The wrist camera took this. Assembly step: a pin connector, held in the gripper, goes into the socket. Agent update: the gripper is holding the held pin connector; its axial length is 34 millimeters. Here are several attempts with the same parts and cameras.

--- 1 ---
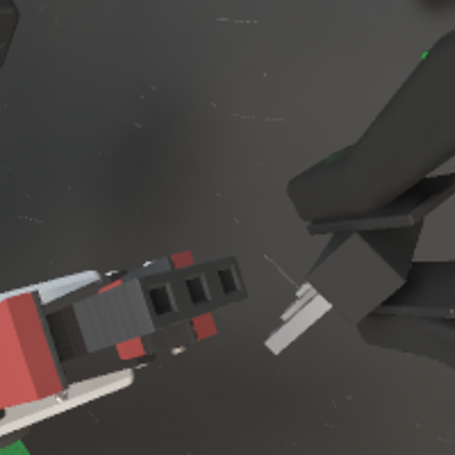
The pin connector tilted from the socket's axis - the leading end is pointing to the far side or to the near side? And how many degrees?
Far side, 0.9 deg
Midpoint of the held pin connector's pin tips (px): (288, 318)

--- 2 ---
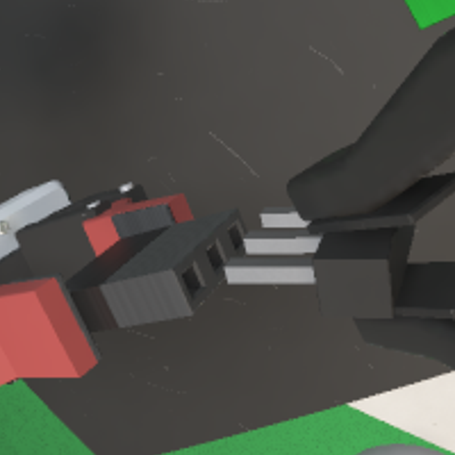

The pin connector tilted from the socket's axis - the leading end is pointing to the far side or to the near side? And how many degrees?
Near side, 7.3 deg
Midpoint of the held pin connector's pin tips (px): (247, 242)

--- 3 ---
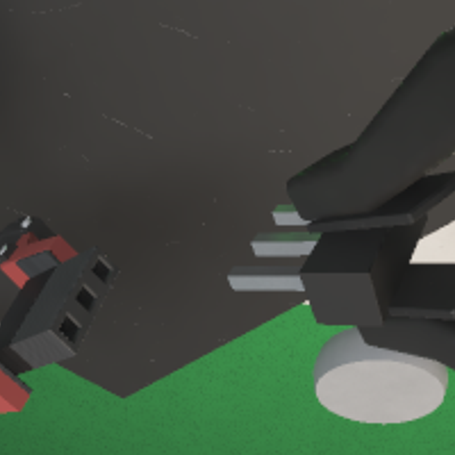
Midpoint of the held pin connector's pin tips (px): (256, 244)

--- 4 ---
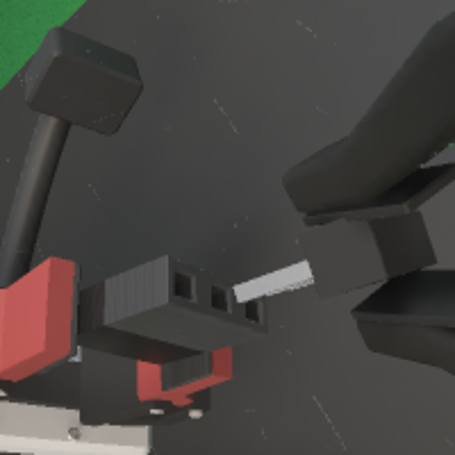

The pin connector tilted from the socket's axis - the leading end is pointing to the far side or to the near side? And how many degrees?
Near side, 5.1 deg
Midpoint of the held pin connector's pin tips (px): (267, 287)

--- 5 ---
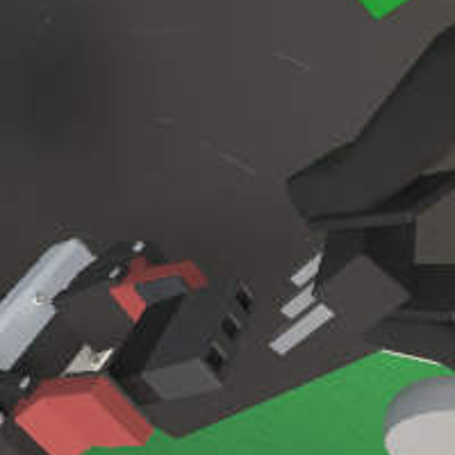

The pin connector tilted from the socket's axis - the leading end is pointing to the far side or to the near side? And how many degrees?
Far side, 5.6 deg
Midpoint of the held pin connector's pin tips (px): (287, 310)

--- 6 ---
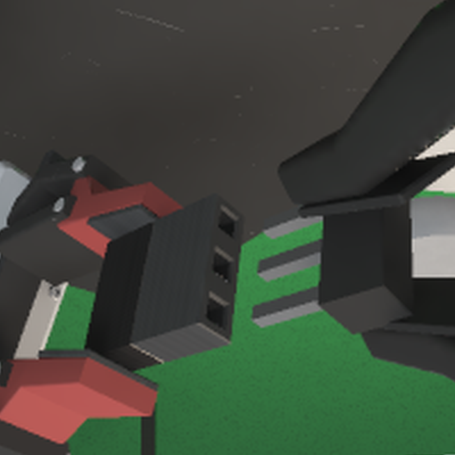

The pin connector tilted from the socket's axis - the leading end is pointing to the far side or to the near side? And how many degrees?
Near side, 0.1 deg
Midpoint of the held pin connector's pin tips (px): (262, 271)

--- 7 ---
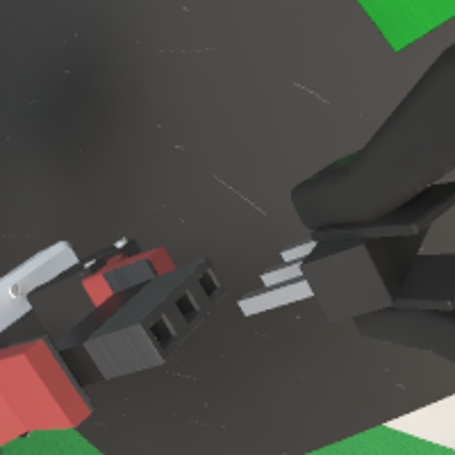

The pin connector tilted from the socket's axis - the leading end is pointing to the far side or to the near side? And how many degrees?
0.0 deg
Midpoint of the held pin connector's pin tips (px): (267, 279)

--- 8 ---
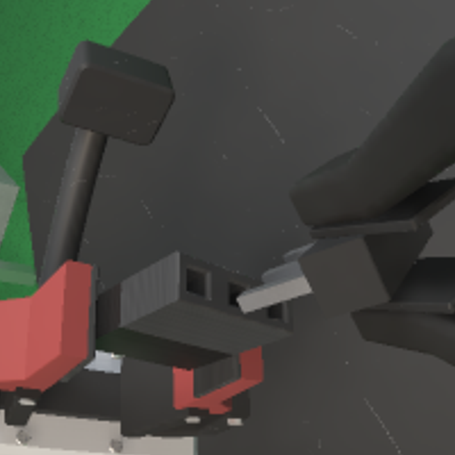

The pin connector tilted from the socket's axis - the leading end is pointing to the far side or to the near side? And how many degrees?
Near side, 6.4 deg
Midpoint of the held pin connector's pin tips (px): (267, 280)
